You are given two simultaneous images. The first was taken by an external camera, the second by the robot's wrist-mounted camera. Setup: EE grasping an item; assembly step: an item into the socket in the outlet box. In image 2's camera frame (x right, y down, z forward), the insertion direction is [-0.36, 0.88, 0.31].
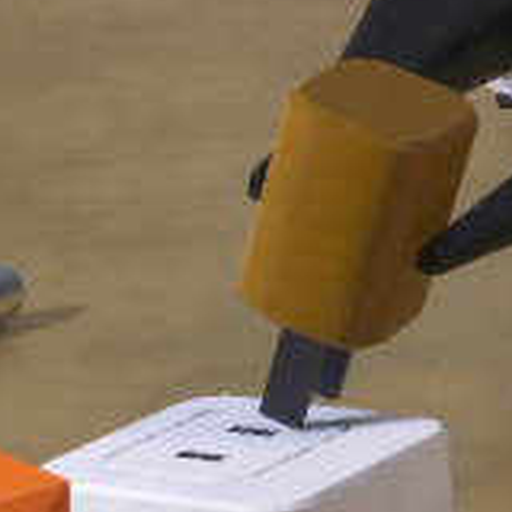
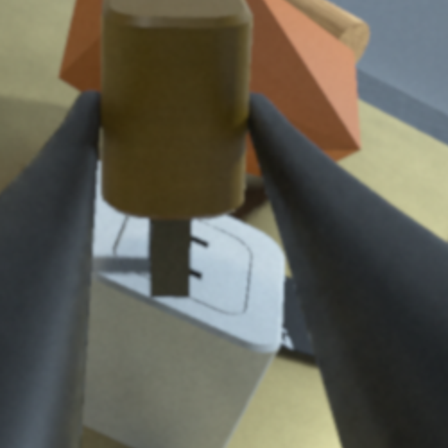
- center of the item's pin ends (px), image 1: [298, 407]
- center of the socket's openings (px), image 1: [227, 443]
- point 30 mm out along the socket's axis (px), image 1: [211, 227]
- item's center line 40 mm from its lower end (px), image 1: [373, 147]
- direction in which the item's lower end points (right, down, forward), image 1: [-0.25, 0.85, 0.47]
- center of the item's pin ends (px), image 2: [167, 277]
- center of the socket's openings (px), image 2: [186, 252]
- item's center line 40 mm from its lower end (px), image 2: [174, 43]
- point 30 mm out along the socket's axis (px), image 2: [254, 106]
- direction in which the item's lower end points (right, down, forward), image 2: [-0.01, 0.96, 0.29]
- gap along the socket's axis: 1.4 mm
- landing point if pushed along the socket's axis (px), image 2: [164, 284]
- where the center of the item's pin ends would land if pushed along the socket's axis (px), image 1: [299, 417]

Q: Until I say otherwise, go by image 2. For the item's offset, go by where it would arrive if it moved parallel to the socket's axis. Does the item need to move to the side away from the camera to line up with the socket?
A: Yes

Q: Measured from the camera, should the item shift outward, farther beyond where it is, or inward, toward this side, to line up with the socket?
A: Outward

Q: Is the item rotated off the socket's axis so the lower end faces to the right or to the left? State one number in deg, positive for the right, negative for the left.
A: +20.9

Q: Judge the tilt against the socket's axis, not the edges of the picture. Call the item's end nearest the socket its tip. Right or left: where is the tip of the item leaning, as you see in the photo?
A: right

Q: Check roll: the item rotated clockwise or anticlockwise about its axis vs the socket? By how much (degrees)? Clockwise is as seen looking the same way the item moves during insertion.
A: anticlockwise, 9.9 deg

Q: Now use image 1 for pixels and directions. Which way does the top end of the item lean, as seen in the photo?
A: Right

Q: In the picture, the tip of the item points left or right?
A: left
